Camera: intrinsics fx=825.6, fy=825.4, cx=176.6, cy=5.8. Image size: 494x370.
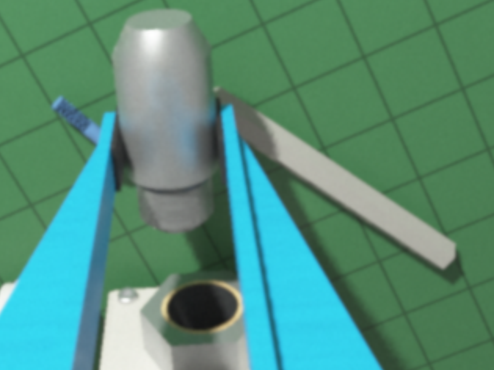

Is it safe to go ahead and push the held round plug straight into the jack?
Not yet. Move the held round plug 0.0040 m right and 0.0018 m farther from the camera. Then slide it straight in.
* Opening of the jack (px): (202,306)
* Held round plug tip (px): (177,218)
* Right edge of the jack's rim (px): (238,302)
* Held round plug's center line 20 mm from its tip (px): (170,140)
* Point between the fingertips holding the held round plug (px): (170,122)
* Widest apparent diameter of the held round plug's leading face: 52 px
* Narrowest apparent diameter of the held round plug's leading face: 29 px
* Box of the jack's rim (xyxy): [166, 282, 238, 331]
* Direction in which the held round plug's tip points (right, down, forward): [0.08, 0.95, 0.31]
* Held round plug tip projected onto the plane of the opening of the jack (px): (186,312)
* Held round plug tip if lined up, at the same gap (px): (194,212)
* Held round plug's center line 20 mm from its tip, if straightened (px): (170,140)
